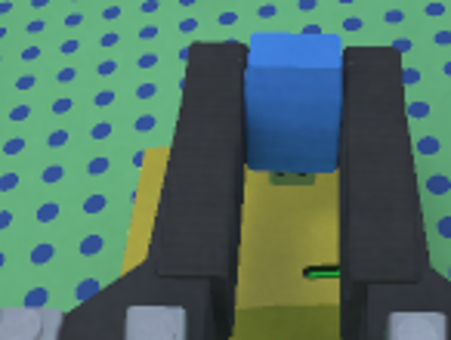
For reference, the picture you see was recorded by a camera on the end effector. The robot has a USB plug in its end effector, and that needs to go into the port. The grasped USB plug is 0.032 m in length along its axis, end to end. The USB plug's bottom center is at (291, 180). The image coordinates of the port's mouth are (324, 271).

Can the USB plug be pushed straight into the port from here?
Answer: No. Tilt the USB plug's top 9.7° left and 2.6° away from the camera, pivoting on its bottom. Shift the USB plug 1.6 mm right. Then slide it straight in.

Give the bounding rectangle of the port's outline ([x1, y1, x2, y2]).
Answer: [302, 264, 346, 279]

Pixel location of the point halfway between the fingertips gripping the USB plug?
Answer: (294, 82)

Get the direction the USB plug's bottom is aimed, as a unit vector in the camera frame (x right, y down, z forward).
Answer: [-0.04, 0.68, 0.73]

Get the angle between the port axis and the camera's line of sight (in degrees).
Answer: 30.9°

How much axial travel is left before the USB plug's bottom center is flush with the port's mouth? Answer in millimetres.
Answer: 31.3 mm

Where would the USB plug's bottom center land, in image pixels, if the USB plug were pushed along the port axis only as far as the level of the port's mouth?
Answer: (316, 273)
